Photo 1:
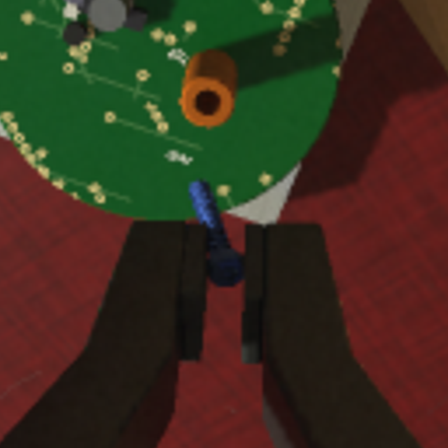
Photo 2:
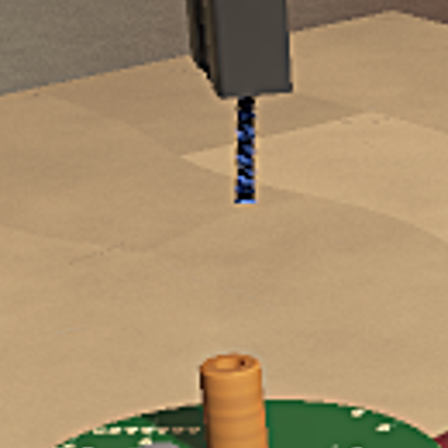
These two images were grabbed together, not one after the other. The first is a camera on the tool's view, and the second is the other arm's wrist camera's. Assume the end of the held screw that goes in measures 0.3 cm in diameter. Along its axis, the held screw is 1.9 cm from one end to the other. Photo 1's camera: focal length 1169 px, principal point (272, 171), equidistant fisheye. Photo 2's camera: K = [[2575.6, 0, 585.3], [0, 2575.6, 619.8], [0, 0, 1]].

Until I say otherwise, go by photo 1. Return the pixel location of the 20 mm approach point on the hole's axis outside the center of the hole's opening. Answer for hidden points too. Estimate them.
(200, 157)
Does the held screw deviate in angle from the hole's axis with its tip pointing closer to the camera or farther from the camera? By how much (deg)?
Closer, 6.4°
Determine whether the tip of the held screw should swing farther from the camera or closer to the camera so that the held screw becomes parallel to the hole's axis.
Farther
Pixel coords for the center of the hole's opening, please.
(207, 102)
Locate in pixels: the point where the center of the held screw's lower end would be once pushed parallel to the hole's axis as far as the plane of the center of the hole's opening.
(207, 127)
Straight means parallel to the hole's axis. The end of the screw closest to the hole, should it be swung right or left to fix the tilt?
It should be swung right.
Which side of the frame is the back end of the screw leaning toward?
Right
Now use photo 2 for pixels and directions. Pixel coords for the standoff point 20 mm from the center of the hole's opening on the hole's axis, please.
(215, 217)
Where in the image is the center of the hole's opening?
(229, 363)
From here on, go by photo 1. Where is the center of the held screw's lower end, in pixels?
(199, 188)
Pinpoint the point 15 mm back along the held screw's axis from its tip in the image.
(221, 254)
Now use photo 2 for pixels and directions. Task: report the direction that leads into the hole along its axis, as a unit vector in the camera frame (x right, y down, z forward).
[0.03, 0.90, 0.44]
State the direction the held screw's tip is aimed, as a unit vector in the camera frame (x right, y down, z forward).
[-0.04, 0.98, 0.20]
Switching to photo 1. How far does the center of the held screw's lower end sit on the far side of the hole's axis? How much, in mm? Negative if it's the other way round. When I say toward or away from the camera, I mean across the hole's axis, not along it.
3.9
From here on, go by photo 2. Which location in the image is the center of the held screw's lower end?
(244, 202)
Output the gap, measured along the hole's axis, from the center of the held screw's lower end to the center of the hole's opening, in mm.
21.4 mm
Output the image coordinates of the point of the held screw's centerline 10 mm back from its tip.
(245, 123)
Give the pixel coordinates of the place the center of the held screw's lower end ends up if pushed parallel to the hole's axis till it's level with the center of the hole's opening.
(258, 360)
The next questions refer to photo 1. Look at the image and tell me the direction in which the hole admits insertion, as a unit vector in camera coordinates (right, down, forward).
[0.00, -0.42, 0.91]
